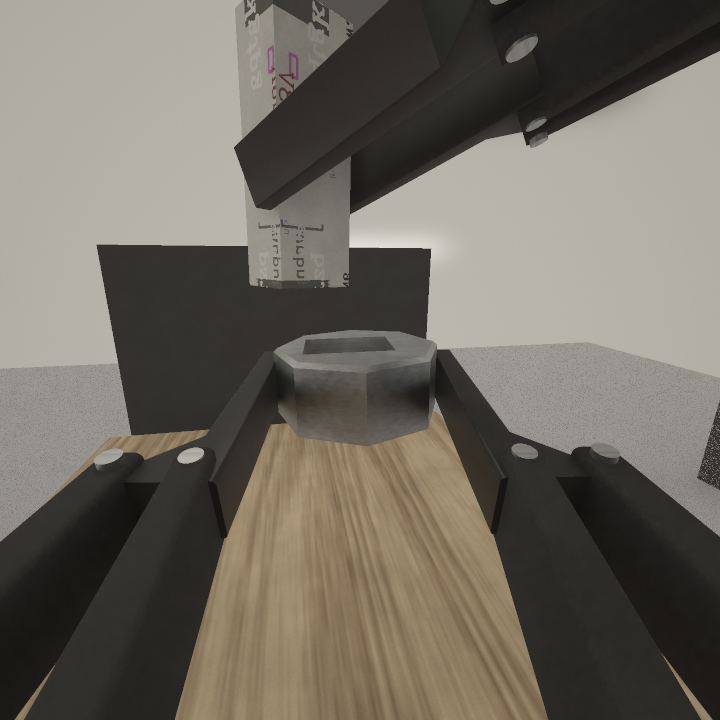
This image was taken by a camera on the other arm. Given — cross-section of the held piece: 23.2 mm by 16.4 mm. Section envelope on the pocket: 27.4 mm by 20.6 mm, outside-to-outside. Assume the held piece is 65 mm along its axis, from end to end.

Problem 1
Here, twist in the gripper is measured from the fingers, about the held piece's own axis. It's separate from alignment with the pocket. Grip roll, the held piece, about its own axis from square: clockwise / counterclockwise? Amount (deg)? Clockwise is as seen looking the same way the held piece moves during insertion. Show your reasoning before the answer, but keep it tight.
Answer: Across its tip, its midline runs from (264, 287) to (330, 285)
Square in the fingers, that would run from (273, 288) to (322, 284)
So it's rolled about 17° clockwise
Answer: Clockwise, 17 degrees

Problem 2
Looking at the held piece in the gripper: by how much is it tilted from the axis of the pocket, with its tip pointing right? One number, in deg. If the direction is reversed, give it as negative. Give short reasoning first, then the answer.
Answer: Tip at (300, 286)
50 mm back along its center line: (296, 86)
If it were straight, that would be at (287, 86)
The difference has a component of 9.5 px right
At about 3.97 px/mm, that's 9.5 / 3.97 = 2.4 mm
Its tail end leans asin(2.4 / 50) = 3° that way, so its tip points left
Answer: -3

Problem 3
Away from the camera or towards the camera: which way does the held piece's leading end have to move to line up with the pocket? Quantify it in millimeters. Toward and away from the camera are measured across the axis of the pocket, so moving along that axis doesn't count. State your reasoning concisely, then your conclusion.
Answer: Tip at (300, 286), pocket at (347, 344)
Gap along the axis ≈ 18.9 mm
Pushed straight in, it lands at (304, 349)
Its miss has a component of 2.6 px towards the camera
Scale that way ≈ 0.73 px/mm
Offset = 2.6 / 0.73 = 3.6 mm
Answer: Away, 3.6 mm

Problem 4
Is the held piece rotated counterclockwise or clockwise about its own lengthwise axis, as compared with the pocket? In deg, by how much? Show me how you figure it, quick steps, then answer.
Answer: Across its tip, its midline runs from (264, 287) to (330, 285)
Matched to the pocket, that would run from (259, 285) to (340, 286)
So it's rolled about 39° counterclockwise
Answer: Counterclockwise, 39 degrees

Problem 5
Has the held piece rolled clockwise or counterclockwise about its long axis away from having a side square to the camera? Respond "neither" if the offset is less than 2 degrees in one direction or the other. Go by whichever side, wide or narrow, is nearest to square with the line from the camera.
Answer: Counterclockwise

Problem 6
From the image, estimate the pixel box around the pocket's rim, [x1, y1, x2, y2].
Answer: [302, 336, 395, 354]

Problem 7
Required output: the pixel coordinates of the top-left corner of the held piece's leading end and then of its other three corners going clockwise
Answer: (249, 285), (314, 283), (348, 286), (281, 289)

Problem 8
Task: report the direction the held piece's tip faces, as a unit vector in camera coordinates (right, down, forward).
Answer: [-0.03, 0.96, 0.26]

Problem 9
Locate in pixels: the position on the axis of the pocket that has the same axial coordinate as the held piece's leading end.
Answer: (345, 284)
